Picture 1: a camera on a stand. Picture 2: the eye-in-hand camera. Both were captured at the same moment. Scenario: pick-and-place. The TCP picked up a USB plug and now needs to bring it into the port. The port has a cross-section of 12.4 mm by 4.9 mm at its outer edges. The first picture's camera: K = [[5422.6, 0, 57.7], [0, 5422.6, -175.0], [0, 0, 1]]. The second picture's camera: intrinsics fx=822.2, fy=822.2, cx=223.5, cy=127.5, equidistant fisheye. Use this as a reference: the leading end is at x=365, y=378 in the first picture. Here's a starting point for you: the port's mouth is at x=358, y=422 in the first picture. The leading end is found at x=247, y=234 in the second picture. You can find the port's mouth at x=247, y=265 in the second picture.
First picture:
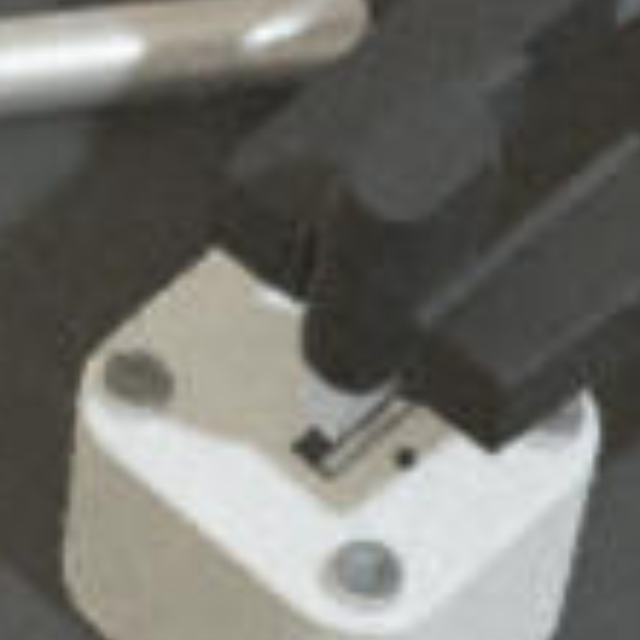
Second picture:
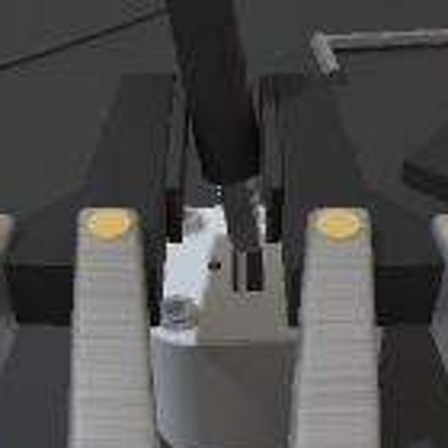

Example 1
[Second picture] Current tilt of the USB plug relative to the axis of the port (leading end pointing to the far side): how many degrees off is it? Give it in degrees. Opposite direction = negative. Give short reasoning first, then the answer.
If it were straight, the USB plug would be seen about 52° from end-on
It's seen about 61° from end-on
Its rear end leans 61 - 52 = 9° to the far side, so its leading end points to the near side
So: -9

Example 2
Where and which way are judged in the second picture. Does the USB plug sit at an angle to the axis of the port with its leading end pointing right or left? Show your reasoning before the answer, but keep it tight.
Leading end at x=247, y=234
30 mm back along its center line: x=210, y=47
If it were straight, that would be at x=241, y=56
The difference has a component of 31.7 px left
At about 7.29 px/mm, that's 31.7 / 7.29 = 4.3 mm
Its rear end leans asin(4.3 / 30) = 8° that way, so its leading end points right
So: right
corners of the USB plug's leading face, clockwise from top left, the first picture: x=295, y=407, x=395, y=313, x=435, y=349, x=335, y=444
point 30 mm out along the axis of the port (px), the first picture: x=394, y=206
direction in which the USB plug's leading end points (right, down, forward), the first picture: [-0.05, 0.48, 0.88]
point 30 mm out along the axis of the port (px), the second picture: x=243, y=98
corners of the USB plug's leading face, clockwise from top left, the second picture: x=232, y=218, x=260, y=213, x=262, y=251, x=232, y=256
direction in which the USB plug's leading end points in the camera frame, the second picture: [0.18, 0.92, 0.36]
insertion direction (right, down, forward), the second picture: [0.04, 0.86, 0.51]
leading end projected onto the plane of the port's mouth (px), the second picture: x=247, y=265
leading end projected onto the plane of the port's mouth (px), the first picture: x=358, y=422

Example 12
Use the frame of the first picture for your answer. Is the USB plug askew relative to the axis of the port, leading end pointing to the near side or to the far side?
far side

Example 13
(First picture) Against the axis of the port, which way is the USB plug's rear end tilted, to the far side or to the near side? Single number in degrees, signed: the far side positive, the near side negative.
-12
